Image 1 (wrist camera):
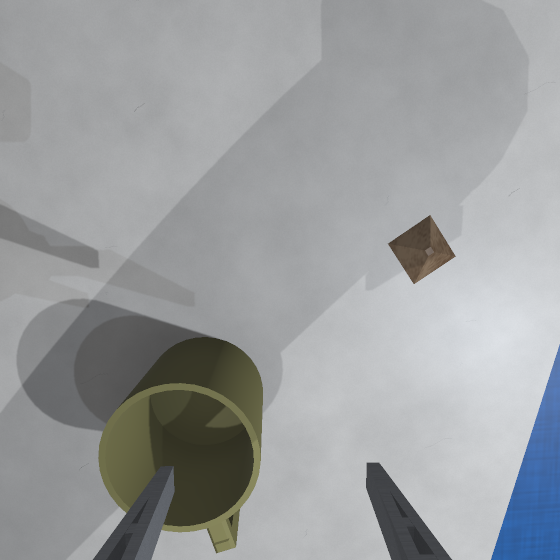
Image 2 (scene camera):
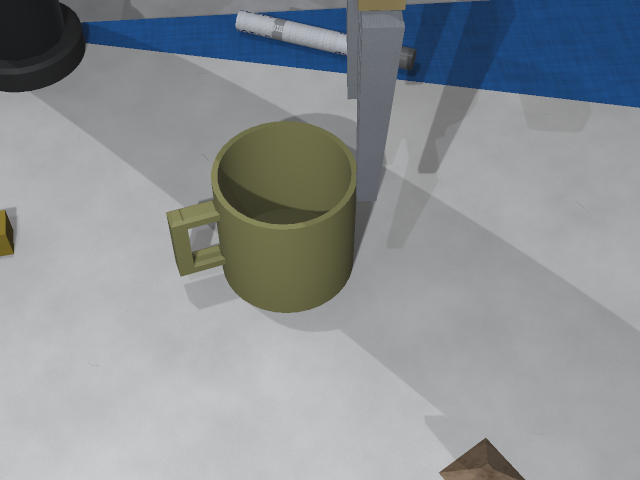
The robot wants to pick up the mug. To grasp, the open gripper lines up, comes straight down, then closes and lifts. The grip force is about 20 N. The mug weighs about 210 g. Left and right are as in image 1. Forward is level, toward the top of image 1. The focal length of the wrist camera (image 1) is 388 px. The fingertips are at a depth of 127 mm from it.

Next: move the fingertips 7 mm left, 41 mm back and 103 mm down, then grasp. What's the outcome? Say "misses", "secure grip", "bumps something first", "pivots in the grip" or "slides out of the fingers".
secure grip

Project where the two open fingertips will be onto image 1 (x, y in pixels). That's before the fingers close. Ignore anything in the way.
[206, 431] and [310, 429]

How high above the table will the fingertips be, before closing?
46 mm

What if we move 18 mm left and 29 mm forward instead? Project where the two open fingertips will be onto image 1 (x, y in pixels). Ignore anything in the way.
[113, 394] and [313, 391]

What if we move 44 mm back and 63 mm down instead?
[207, 477] and [332, 475]

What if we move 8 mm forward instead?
[173, 457] and [367, 454]

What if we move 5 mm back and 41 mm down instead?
[197, 427] and [342, 425]
